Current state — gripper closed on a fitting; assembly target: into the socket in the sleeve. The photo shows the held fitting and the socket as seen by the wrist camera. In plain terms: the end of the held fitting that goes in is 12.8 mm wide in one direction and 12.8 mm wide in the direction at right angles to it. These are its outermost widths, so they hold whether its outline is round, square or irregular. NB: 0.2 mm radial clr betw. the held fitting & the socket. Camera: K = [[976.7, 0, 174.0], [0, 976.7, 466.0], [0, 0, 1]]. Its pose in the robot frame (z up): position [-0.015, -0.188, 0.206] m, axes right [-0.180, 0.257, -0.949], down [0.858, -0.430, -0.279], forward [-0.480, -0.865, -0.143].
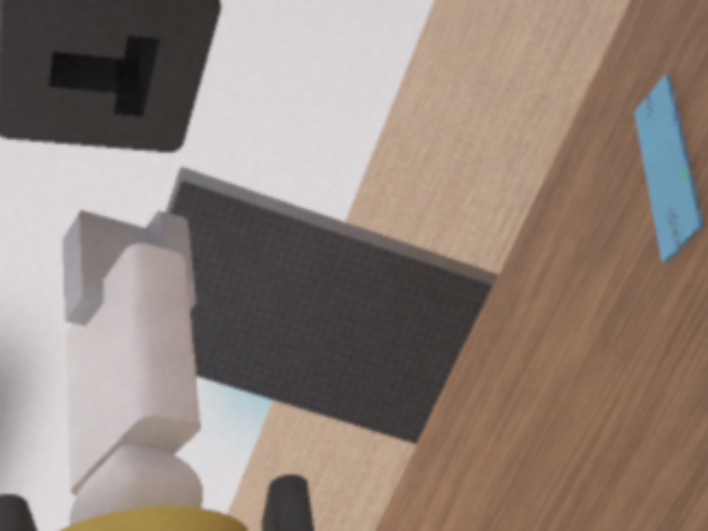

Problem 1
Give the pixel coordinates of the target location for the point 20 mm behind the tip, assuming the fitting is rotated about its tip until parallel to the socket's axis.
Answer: (126, 372)
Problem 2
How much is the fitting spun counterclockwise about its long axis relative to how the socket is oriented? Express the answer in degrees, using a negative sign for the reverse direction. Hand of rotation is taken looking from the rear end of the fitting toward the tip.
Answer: -16
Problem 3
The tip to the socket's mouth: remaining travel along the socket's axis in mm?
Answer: 22.9 mm
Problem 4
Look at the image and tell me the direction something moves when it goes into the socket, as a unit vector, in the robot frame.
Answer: [-0.97, 0.00, 0.26]
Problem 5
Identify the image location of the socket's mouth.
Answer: (101, 74)
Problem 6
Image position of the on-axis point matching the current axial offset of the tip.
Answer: (109, 212)
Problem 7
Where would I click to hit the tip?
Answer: (117, 234)
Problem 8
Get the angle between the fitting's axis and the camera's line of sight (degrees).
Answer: 51
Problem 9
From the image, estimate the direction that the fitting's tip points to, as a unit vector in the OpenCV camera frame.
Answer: [-0.07, -0.90, 0.43]
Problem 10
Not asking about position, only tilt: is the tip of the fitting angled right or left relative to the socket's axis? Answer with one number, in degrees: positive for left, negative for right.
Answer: 0
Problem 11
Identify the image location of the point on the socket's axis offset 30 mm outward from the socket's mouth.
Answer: (112, 260)
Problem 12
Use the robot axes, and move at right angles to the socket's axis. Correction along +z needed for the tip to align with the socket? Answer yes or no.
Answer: Yes
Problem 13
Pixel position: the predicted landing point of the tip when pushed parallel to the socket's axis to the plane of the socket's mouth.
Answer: (109, 99)
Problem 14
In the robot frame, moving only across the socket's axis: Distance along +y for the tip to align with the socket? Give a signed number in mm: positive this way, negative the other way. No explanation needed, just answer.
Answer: 3.9
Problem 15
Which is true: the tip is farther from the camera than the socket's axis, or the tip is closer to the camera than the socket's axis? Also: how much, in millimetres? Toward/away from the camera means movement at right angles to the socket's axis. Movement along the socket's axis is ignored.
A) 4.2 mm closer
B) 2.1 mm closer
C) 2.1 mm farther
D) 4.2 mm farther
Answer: D
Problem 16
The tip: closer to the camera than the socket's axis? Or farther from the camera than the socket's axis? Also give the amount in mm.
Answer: 4.2 mm farther
